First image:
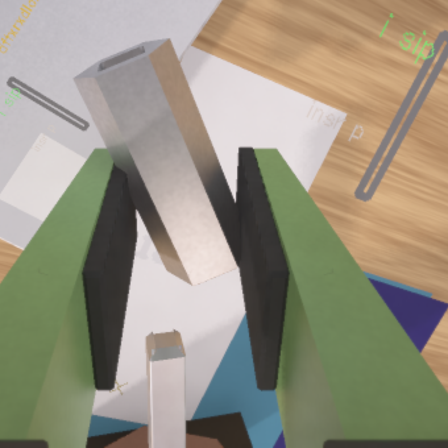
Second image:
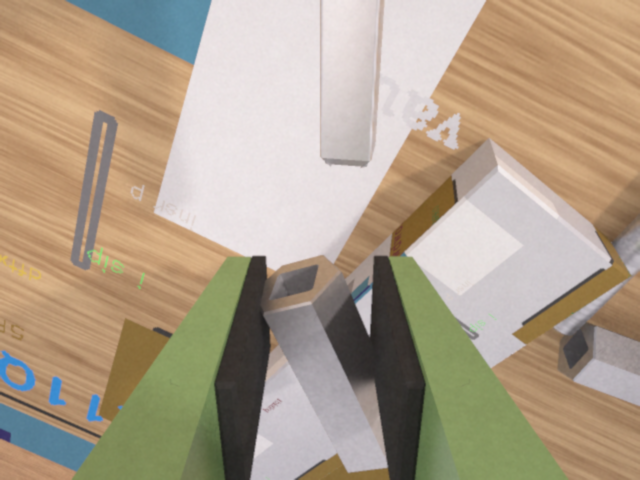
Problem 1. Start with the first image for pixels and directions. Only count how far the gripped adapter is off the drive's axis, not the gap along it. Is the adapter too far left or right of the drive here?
right

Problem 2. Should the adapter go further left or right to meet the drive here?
left

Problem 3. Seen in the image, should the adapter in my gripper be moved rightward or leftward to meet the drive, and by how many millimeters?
Leftward, 7.3 mm

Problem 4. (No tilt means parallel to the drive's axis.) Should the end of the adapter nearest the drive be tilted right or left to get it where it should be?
left

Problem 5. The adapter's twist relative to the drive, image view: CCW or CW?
CW

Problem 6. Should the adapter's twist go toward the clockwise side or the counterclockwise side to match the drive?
counterclockwise

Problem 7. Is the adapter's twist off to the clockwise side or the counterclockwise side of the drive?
clockwise

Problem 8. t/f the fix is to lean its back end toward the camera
false

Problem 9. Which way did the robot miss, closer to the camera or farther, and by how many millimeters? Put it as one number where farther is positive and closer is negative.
-1.9 mm

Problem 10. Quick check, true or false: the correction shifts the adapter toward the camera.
False

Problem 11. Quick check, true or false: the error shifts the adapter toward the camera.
True
